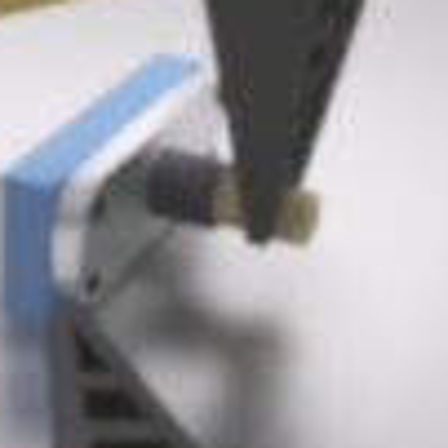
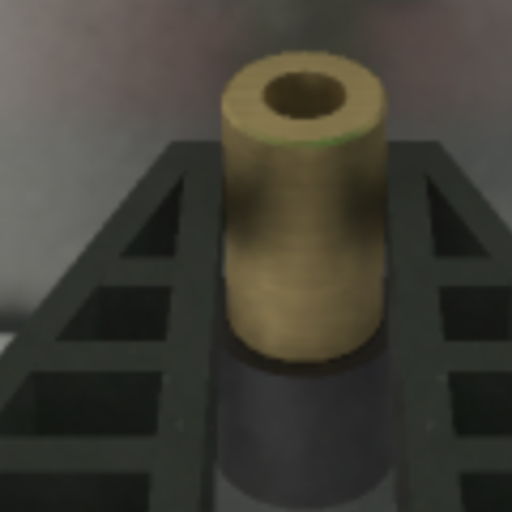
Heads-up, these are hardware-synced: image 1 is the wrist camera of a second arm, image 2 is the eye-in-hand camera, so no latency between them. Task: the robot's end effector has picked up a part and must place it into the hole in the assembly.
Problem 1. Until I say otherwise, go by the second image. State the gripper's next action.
It's lined up and straight, so guide it straight in.
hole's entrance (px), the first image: [221, 196]
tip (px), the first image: [222, 197]
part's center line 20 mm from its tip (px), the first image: [310, 220]
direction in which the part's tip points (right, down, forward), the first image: [-0.87, -0.26, 0.43]
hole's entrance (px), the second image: [304, 311]
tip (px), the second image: [304, 309]
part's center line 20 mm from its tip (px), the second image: [304, 104]
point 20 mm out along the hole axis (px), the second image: [304, 107]
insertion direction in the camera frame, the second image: [0.00, 0.81, 0.58]
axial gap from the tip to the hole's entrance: 0.2 mm
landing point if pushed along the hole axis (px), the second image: [304, 311]
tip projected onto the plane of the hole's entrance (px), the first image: [221, 197]

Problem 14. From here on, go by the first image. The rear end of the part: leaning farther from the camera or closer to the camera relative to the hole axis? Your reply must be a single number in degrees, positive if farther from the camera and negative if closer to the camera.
0
